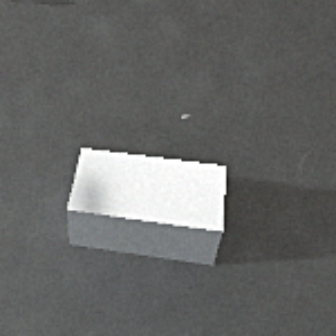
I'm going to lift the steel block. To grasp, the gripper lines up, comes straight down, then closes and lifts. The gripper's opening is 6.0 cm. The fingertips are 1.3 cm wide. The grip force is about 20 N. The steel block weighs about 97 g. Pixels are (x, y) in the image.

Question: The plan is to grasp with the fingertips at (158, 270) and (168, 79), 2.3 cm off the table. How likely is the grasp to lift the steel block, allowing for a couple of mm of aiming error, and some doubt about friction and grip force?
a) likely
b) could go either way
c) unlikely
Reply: c
